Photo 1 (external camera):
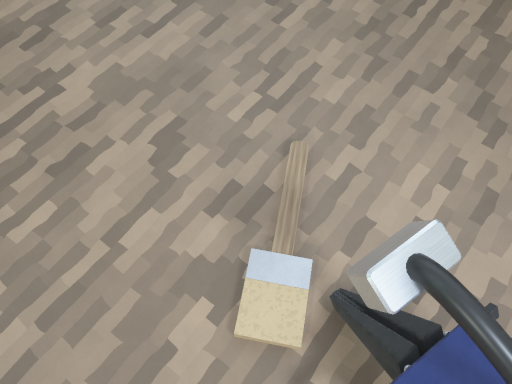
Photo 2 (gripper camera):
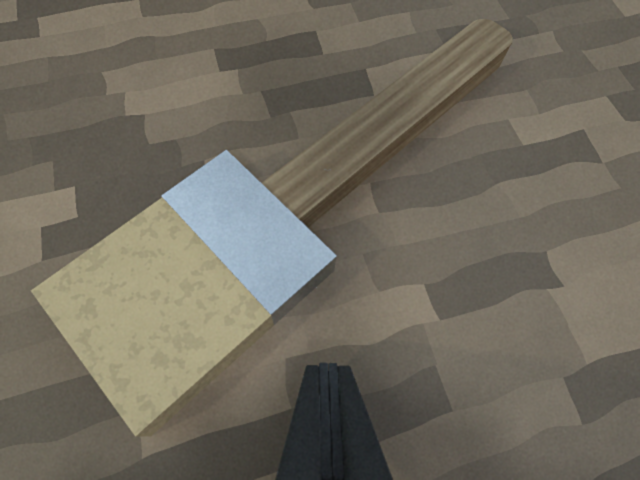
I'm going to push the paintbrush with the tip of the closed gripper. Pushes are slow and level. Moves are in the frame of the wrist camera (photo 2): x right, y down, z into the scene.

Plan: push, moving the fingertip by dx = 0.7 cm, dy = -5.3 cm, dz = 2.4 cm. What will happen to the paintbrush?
It slides, and turns counterclockwise by about 10° (seen from above).

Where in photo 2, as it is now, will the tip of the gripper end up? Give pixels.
(348, 197)

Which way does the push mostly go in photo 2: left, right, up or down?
up

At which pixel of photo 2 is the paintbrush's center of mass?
(283, 207)

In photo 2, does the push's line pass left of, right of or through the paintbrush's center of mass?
Right of it

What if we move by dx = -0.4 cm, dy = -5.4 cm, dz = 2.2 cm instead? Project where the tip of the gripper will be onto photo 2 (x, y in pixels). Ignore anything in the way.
(312, 194)
